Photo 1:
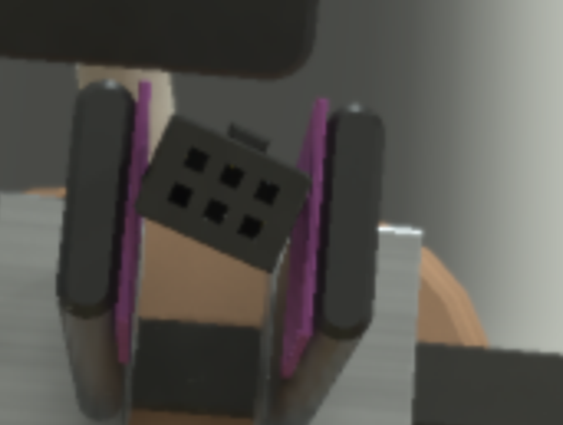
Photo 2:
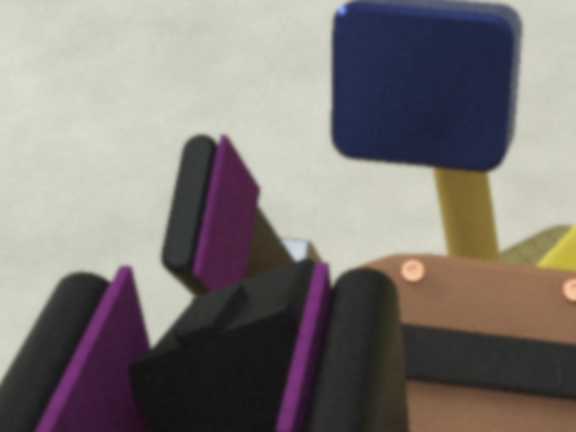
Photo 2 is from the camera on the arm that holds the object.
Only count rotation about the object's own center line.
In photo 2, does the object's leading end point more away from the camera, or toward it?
Away
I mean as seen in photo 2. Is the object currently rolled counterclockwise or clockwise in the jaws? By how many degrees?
Counterclockwise, 19 degrees
